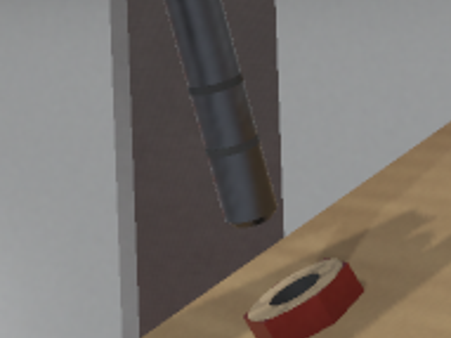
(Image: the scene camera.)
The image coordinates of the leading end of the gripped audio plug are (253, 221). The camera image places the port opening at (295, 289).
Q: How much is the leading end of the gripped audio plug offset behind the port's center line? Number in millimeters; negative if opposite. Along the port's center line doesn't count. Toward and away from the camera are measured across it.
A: 0.0
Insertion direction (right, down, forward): [0.49, 0.85, 0.20]
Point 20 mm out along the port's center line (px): (208, 146)
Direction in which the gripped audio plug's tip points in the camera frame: [0.25, 0.95, 0.21]
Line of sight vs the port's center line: 75°
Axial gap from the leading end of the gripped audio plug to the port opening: 9.7 mm
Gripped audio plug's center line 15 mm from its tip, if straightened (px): (187, 112)
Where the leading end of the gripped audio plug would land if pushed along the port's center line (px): (294, 290)
